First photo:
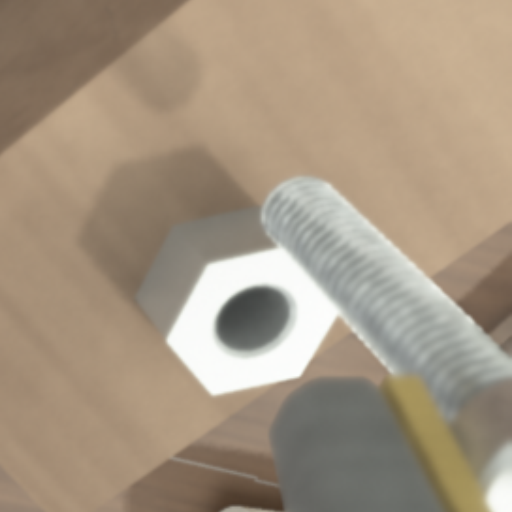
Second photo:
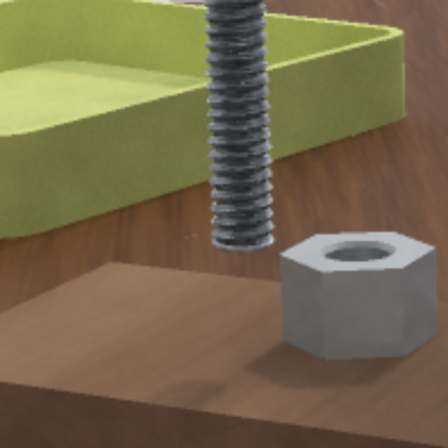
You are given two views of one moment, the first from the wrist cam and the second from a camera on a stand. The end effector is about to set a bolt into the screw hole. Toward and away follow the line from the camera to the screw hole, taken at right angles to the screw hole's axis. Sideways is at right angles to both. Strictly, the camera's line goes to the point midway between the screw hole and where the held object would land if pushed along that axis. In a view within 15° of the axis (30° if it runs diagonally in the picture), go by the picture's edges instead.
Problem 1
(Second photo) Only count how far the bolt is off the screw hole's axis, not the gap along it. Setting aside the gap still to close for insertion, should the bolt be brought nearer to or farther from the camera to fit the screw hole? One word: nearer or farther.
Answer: farther
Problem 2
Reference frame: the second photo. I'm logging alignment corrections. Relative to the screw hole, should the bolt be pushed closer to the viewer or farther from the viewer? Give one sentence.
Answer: It should be pushed farther from the viewer.
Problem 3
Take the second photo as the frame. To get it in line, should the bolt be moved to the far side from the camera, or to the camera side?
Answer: To the far side from the camera, 3.6 mm.
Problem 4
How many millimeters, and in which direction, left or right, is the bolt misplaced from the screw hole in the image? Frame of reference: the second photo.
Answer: 11.1 mm, left
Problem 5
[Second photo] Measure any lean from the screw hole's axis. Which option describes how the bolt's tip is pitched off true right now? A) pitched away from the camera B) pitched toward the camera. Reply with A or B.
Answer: A
